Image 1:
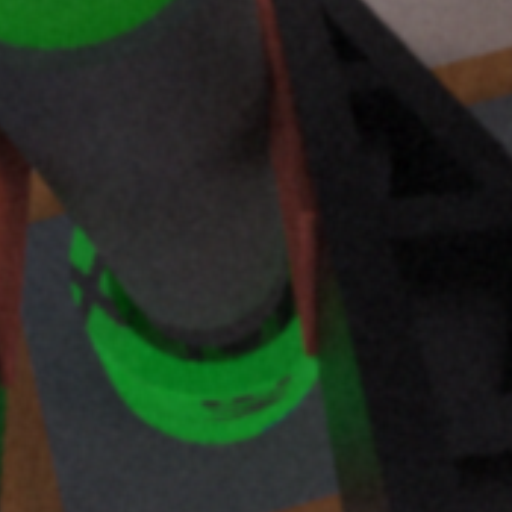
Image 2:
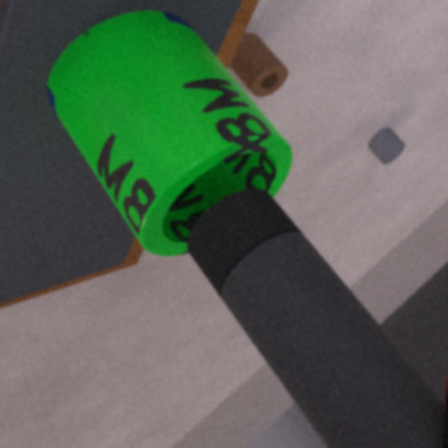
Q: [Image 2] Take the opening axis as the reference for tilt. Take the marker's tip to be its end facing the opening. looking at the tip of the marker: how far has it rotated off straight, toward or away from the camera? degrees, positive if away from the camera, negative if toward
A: +4°
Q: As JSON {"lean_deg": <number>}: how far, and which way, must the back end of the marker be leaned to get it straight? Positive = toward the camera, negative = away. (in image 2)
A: {"lean_deg": -4}
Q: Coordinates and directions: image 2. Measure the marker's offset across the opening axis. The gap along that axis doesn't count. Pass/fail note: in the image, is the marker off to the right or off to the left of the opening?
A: Off to the left
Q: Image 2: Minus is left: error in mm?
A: -1.5 mm
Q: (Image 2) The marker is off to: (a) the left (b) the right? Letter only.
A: a
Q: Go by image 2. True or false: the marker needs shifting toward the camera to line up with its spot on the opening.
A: False
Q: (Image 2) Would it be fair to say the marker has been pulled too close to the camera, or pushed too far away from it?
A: pulled
